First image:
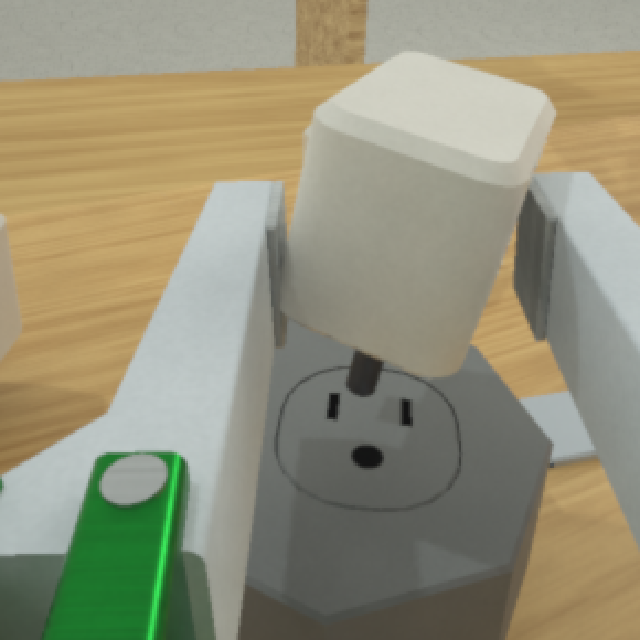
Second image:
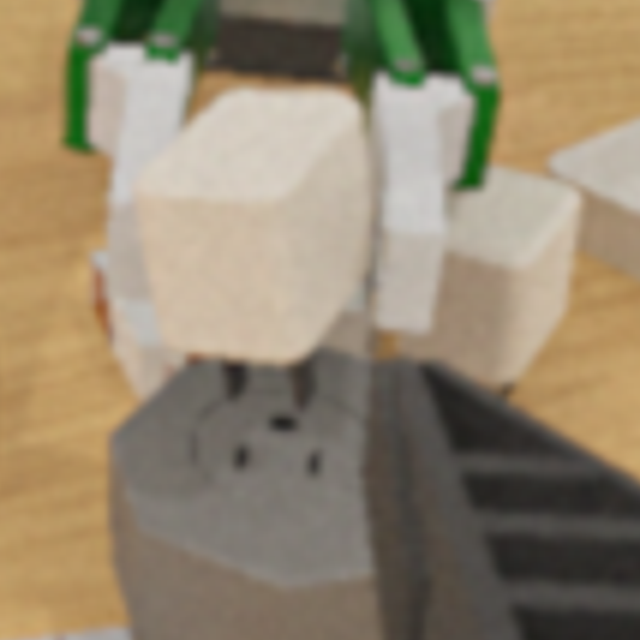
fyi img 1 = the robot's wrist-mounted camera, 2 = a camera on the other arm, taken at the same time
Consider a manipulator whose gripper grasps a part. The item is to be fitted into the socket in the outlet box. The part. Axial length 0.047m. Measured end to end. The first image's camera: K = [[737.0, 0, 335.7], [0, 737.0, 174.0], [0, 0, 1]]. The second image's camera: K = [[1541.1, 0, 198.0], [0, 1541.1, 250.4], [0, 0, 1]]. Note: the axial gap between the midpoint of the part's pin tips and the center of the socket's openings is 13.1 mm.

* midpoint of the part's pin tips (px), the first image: x=372, y=366
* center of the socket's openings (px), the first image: x=368, y=430
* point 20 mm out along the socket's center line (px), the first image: x=376, y=331
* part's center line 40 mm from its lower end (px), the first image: x=438, y=142
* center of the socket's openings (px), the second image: x=280, y=442
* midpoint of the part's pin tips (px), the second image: x=284, y=381
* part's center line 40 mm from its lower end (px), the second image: x=253, y=172
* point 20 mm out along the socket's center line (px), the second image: x=284, y=348
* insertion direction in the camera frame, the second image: [-0.01, 0.87, 0.49]
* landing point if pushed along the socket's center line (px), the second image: x=281, y=443
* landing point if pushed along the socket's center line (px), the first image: x=367, y=429

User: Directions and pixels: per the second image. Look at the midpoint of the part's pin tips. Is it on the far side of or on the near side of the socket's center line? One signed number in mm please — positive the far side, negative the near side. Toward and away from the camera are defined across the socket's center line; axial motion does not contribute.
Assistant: -0.1

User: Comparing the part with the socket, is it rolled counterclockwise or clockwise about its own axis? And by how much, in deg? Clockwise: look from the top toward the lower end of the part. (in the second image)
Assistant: clockwise, 17.7°

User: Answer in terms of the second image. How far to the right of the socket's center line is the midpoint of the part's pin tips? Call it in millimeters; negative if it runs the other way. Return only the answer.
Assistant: 0.2

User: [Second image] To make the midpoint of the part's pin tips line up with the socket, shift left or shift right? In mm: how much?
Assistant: left, 0.2 mm

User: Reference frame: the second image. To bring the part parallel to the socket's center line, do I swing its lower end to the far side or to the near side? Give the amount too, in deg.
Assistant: far side, 1.9°

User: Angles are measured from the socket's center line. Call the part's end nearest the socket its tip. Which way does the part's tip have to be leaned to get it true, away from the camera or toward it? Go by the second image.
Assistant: Away

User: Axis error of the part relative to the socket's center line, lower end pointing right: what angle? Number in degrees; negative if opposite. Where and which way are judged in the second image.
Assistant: 9.3

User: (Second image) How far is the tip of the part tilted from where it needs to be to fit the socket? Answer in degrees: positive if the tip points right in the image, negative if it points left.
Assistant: +9.3°

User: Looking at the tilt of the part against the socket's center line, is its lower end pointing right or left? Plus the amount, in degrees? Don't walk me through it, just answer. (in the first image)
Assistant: left, 9.4°

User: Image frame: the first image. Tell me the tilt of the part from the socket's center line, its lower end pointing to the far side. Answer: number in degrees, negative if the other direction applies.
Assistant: 1.0
